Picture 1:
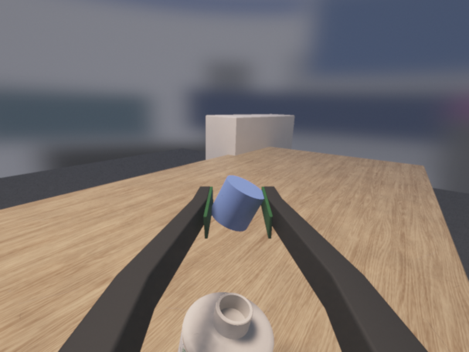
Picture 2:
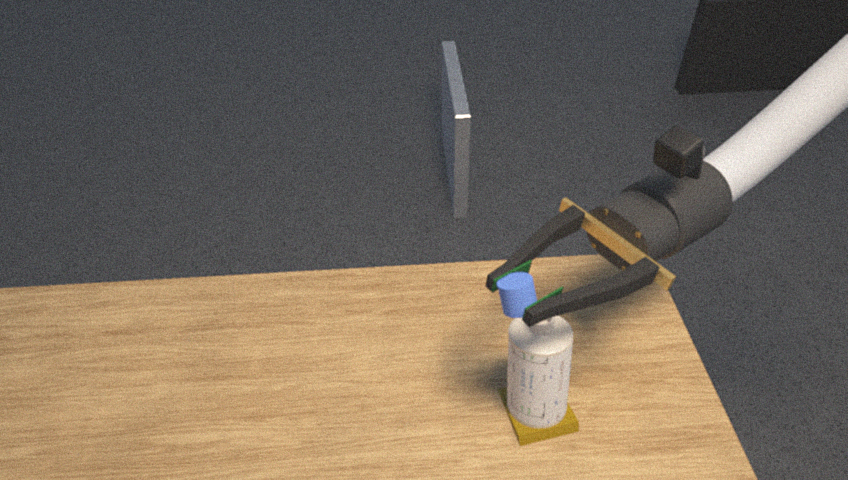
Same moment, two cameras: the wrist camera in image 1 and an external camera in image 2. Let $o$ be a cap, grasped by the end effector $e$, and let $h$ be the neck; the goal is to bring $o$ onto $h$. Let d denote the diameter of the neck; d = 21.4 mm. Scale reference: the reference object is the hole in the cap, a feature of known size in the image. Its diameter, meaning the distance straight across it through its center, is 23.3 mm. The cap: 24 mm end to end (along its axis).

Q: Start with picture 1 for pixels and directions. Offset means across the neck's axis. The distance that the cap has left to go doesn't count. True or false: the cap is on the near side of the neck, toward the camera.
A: False
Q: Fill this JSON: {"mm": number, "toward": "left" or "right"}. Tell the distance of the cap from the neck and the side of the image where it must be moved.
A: {"mm": 15.9, "toward": "right"}
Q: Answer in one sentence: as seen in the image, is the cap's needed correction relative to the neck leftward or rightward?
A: Its needed correction is rightward.
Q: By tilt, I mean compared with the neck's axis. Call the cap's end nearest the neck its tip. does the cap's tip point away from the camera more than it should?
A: no
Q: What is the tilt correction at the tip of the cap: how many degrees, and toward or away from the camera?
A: 3° away from the camera
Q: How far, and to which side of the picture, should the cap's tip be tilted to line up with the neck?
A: 15° to the right
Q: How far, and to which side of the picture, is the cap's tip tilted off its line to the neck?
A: 15° to the left
